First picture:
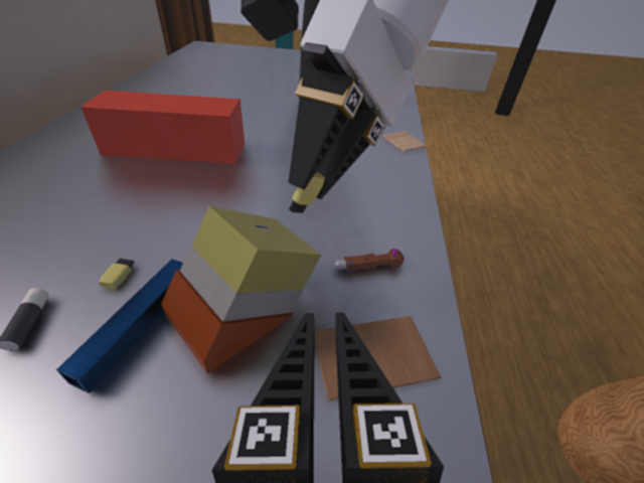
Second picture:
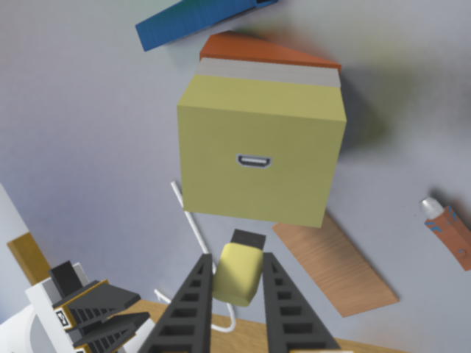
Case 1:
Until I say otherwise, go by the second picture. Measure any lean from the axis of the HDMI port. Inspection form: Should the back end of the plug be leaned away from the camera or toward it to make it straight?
The back end should be leaned 9° toward the camera.
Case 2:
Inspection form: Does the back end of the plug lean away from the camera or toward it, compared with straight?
The back end leans 9° away from the camera.
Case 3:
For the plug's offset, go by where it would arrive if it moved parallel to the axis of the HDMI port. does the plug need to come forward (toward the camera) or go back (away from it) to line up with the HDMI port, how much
forward, 20.8 mm
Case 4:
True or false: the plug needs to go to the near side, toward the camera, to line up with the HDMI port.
True
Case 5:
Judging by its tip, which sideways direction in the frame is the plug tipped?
Right
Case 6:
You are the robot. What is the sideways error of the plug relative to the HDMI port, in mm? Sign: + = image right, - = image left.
+3.6 mm
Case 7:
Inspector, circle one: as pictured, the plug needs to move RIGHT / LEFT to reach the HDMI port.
Left
